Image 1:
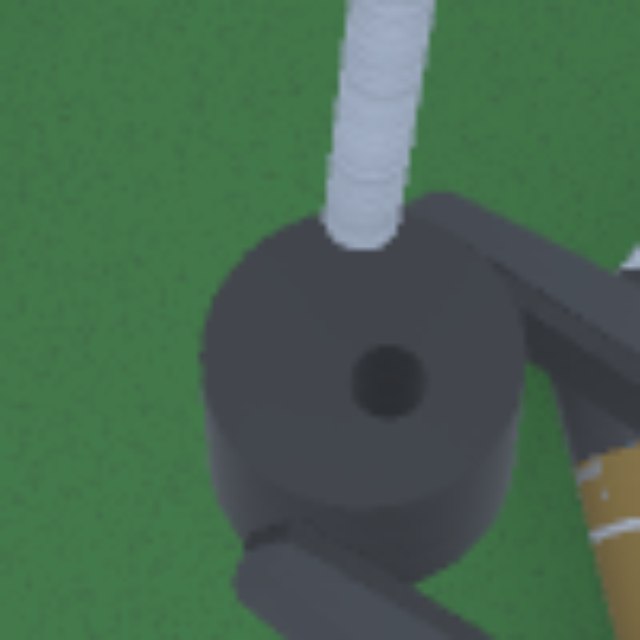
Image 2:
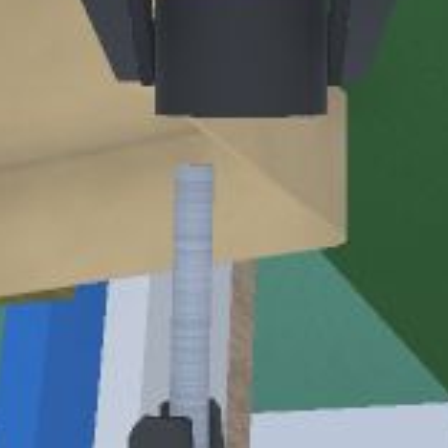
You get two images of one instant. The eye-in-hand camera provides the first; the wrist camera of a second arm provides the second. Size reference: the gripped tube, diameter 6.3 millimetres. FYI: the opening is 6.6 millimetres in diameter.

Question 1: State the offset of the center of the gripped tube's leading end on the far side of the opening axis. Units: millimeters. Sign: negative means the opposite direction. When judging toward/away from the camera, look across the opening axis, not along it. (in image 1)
+11
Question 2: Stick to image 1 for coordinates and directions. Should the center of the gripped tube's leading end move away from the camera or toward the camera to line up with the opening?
toward
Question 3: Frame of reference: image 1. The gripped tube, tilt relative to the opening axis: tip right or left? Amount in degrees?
3 deg left
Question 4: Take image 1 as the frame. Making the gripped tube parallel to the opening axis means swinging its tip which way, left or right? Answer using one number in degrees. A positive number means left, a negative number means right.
-3
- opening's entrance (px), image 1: (388, 381)
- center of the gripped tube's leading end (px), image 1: (361, 216)
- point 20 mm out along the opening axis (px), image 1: (392, 272)
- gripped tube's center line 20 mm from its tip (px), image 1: (378, 95)
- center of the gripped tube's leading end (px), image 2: (194, 165)
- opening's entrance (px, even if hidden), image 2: (252, 114)
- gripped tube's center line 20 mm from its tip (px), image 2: (191, 290)
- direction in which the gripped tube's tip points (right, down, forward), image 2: [0.02, -1.00, 0.06]
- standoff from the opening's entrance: 9 mm
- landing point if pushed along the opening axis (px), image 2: (194, 112)
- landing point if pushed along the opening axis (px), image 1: (360, 263)
